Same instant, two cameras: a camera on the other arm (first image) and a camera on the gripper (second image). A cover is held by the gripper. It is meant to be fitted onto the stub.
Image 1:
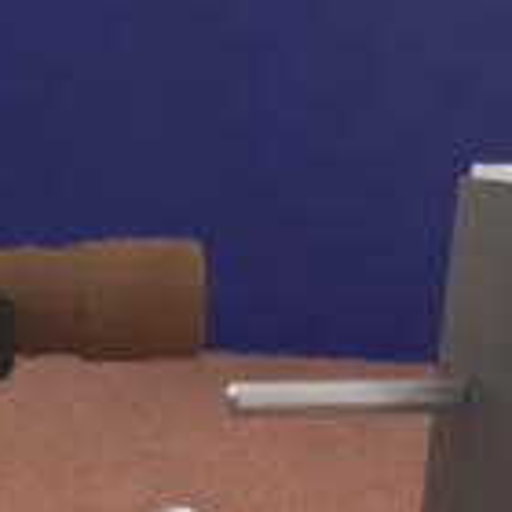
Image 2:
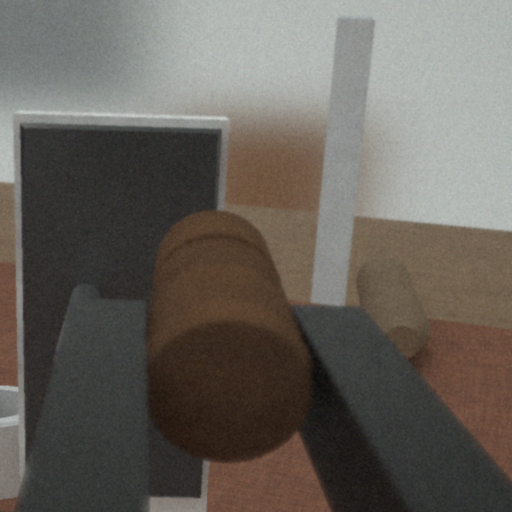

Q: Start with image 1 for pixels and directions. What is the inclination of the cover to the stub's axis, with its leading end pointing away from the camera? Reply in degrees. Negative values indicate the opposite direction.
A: -3
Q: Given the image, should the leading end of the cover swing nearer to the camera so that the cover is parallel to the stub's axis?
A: No
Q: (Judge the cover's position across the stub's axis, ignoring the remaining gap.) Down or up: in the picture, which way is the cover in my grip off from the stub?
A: up
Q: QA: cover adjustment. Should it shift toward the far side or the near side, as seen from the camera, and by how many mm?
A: Far side, 25.6 mm
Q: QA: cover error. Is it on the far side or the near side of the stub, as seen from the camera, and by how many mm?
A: Near side, 25.6 mm
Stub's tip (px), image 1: x=226, y=401
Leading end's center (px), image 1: x=195, y=300
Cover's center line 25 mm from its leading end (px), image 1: x=28, y=302
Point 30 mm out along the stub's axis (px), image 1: x=53, y=404
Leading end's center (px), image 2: x=213, y=266
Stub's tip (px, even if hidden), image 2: x=71, y=362
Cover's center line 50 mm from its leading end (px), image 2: x=227, y=389
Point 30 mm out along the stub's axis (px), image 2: x=54, y=436
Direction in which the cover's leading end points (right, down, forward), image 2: [0.04, -0.33, 0.94]
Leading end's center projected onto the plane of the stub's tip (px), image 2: x=207, y=250
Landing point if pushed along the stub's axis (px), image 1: x=268, y=299
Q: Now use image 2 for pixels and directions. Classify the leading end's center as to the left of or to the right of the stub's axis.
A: Right
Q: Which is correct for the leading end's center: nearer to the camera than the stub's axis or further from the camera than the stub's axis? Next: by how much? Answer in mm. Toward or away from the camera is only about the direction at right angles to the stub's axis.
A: Nearer, 19.8 mm
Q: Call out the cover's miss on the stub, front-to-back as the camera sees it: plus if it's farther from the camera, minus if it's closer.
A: -19.8 mm
